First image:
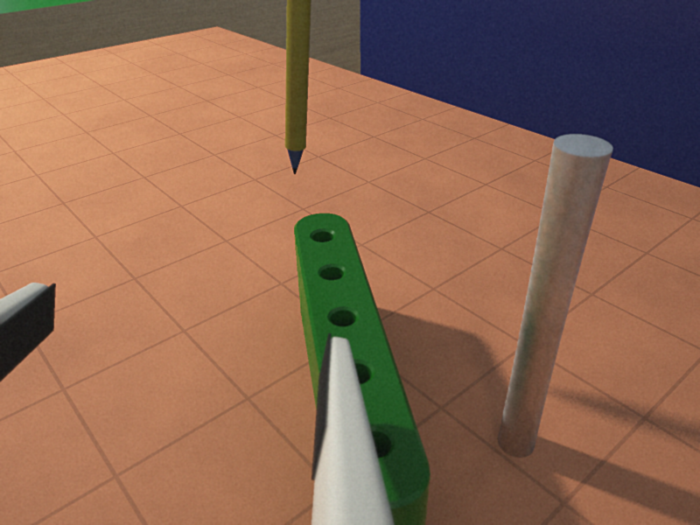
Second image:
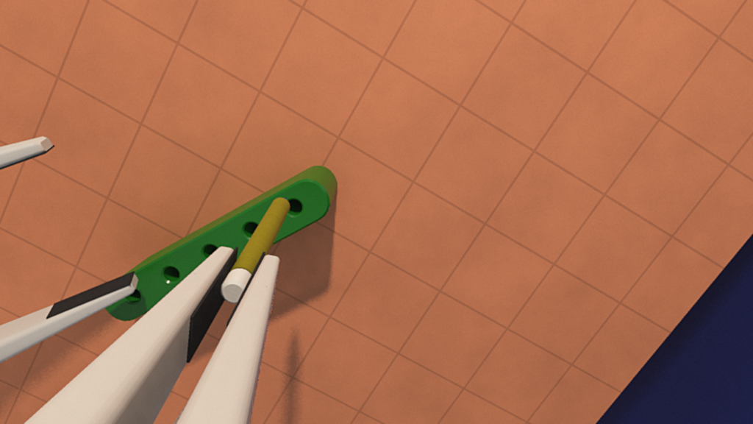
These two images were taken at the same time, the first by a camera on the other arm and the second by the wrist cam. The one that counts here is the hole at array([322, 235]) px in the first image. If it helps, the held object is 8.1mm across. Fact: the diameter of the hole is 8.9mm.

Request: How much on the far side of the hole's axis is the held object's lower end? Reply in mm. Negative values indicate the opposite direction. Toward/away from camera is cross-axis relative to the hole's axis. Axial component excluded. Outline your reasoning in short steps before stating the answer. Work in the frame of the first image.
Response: The first image: leading end at [294, 173], hole at [322, 235]
The second image: leading end at [285, 198], hole at [293, 207]
Let g be the gap along the axis, d the offset away from the first image's camera, and s the offset to the right in the first image
s ≈ -9.6 mm
In the first image it looks 24.6 mm out along the axis: 0.85 g + 0.53 d + 0.01 s = 24.6
In the second image it looks -1.4 mm out along the axis: 0.3 g - 0.84 d + 0.46 s = -1.4
Solving: g = 25.6 mm, d = 5.6 mm
Answer: 5.6
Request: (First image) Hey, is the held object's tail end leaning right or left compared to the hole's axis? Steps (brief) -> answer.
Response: Leading end at [294, 173]
50 mm back along its center line: [298, 42]
If it were straight, that would be at [284, 41]
The difference has a component of 13.4 px right
At about 2.92 px/mm, that's 13.4 / 2.92 = 4.6 mm
Its tail end leans asin(4.6 / 50) = 5° that way, so its leading end points left
Answer: Right
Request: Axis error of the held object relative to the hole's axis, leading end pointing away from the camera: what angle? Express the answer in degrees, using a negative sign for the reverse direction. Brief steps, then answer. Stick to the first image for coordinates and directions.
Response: If it were straight, the held object would be seen about 64° from end-on
It's seen about 63° from end-on
Its tail end leans 64 - 63 = 1° toward the camera, so its leading end points away from the camera
Answer: 1
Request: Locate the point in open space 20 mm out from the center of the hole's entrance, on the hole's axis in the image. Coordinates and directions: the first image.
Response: [320, 191]
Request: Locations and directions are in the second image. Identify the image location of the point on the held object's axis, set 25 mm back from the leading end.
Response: [275, 216]
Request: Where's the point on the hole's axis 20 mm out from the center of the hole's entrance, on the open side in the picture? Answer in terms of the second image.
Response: [286, 217]
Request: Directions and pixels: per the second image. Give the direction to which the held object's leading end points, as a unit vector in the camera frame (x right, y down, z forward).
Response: [-0.01, -0.34, 0.94]
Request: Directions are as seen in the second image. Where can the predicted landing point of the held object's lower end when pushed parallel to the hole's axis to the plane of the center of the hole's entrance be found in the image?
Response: [294, 187]
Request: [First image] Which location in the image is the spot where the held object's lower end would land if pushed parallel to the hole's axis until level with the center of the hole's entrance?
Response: [299, 229]
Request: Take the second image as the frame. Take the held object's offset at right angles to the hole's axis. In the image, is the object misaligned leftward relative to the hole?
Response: No
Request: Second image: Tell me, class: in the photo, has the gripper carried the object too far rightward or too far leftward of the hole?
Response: It has carried it too far rightward.
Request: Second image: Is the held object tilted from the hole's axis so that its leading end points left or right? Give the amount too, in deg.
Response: Left, 1°
